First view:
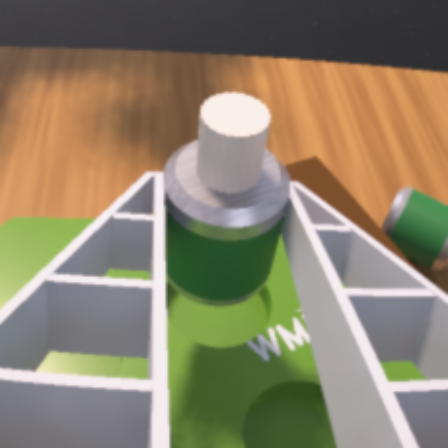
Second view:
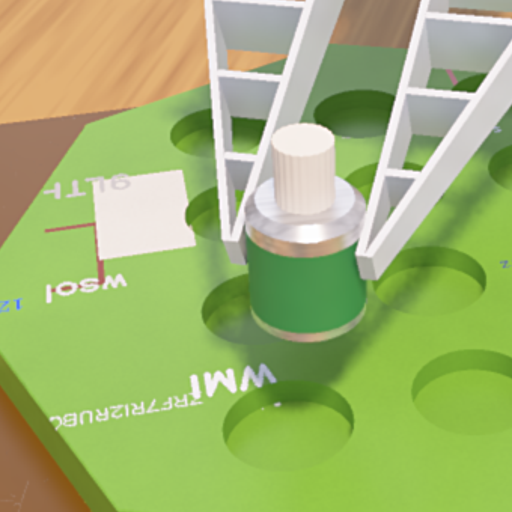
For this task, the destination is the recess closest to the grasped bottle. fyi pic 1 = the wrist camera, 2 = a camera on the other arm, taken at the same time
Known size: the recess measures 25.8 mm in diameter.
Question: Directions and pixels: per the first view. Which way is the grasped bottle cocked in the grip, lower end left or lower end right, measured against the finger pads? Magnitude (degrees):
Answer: Right, 3 degrees
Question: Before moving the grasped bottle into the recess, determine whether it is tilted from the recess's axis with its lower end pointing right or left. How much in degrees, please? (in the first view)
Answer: Right, 2 degrees
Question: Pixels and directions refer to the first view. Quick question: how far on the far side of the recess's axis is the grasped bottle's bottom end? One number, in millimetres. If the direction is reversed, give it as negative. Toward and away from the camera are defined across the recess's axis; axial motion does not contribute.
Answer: -8.2
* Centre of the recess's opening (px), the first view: (217, 300)
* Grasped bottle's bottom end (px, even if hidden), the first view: (215, 266)
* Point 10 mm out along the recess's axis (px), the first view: (223, 274)
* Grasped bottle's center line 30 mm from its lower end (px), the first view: (230, 154)
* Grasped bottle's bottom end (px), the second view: (309, 313)
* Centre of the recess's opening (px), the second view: (288, 424)
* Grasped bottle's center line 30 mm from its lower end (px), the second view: (304, 180)
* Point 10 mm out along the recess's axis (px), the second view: (284, 386)
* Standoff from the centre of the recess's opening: 22.5 mm
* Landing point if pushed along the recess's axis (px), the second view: (316, 400)
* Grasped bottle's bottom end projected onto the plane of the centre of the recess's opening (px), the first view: (203, 327)
